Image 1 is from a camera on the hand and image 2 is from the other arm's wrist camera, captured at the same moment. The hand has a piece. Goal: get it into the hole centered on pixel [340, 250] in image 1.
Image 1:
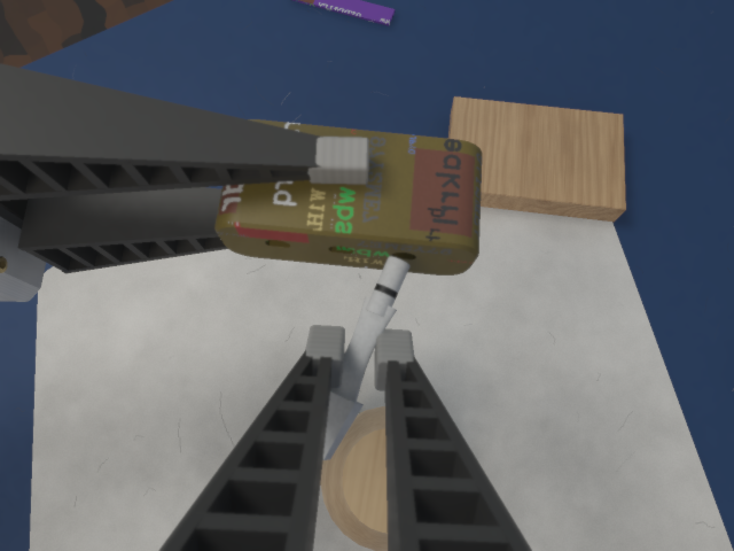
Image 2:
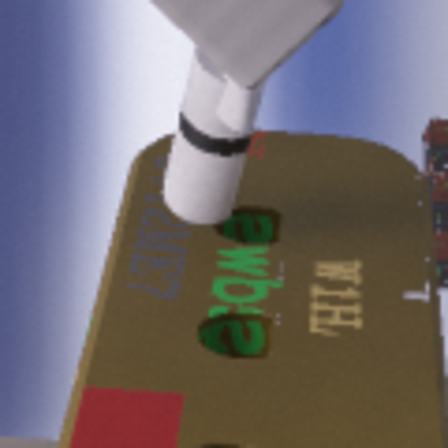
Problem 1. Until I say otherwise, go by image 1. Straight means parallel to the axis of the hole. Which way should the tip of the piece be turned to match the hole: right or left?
Left
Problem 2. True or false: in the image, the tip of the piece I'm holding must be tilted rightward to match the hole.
False
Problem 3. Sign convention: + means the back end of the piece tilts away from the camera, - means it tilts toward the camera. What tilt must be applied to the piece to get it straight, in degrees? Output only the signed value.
-9
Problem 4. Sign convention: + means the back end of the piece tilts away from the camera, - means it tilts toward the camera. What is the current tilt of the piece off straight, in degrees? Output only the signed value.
+9
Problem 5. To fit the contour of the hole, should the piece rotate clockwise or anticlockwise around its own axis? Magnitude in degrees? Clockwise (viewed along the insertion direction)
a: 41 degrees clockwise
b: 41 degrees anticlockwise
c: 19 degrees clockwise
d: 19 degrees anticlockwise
c
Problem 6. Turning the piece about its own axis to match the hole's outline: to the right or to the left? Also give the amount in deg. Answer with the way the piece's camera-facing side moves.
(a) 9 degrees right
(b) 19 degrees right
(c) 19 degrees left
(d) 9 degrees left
b
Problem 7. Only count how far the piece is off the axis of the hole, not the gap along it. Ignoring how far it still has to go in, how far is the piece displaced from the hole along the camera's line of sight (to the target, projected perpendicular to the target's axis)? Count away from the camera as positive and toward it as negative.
-4.1 mm
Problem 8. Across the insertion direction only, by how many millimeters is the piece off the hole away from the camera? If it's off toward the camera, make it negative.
-4.1 mm
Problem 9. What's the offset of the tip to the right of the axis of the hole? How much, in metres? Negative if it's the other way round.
0.0152
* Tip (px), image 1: x=399, y=261
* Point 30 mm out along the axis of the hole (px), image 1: x=328, y=365
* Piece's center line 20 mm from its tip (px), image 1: x=367, y=334
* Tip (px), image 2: x=200, y=196
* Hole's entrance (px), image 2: x=243, y=333
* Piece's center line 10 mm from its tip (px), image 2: x=224, y=103
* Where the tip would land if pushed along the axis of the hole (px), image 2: x=199, y=228
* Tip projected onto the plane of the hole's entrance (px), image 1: x=400, y=250
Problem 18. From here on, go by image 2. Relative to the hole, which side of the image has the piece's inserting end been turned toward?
Left
